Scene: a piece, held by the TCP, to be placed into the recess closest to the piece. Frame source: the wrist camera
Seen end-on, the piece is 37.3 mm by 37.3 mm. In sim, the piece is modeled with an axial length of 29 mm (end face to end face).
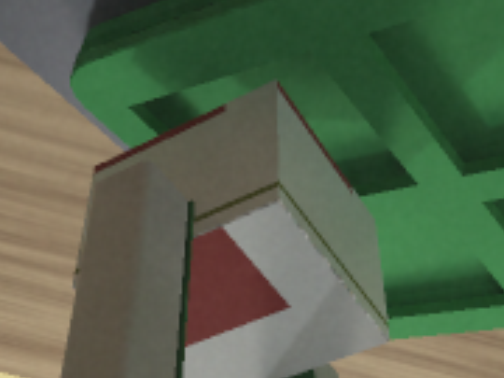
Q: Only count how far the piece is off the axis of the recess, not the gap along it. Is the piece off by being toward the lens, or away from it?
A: Away from the lens, 3.8 mm.
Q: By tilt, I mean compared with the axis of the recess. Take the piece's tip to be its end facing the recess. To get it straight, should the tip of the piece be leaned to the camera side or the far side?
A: Lean it 16° to the camera side.
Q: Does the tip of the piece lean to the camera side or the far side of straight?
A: It leans to the far side, by 16°.
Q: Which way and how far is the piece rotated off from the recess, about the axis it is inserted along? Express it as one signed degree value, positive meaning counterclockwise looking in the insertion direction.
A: -2°
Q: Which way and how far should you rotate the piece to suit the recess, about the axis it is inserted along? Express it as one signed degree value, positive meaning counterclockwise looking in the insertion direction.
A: +2°
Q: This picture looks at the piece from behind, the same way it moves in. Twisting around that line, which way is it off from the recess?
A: Clockwise.
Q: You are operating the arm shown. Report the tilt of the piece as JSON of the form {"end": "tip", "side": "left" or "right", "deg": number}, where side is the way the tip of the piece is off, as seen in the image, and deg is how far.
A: {"end": "tip", "side": "left", "deg": 8}
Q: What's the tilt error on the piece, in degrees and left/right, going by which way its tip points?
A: 8° left
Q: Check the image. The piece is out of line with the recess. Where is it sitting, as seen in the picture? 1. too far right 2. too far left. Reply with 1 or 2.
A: 2
